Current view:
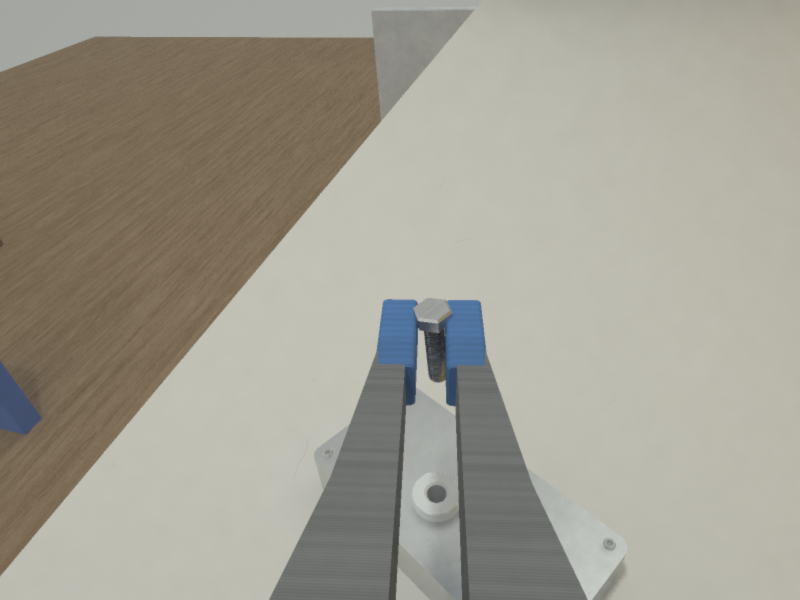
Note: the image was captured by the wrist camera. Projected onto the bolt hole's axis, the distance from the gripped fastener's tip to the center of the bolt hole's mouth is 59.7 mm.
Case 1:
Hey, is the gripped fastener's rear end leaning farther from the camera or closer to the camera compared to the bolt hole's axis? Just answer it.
closer
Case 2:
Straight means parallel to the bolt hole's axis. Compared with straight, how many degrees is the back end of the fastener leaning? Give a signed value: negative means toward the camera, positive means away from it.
-3°
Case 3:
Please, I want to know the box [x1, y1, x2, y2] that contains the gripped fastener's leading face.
[428, 368, 448, 383]
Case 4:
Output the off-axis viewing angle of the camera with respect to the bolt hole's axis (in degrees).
32
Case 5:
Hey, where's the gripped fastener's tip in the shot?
(438, 375)
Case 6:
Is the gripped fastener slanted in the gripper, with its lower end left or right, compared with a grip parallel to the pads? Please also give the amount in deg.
4° right
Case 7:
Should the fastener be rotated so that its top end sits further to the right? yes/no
yes
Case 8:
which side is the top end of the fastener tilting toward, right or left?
left
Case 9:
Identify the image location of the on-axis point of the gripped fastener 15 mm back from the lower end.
(435, 340)
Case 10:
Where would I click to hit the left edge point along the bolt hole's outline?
(426, 492)
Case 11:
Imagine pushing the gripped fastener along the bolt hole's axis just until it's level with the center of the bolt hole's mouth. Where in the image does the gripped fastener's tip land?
(442, 489)
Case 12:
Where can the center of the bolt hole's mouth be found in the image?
(436, 492)
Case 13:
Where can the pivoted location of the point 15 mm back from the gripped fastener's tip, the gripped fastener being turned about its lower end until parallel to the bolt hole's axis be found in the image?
(437, 338)
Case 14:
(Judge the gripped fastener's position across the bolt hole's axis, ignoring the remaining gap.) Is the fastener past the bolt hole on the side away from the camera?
Yes
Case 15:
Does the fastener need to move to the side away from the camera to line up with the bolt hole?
No
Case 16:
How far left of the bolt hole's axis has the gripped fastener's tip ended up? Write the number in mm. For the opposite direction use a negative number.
-2.1
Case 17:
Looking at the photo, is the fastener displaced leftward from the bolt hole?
No
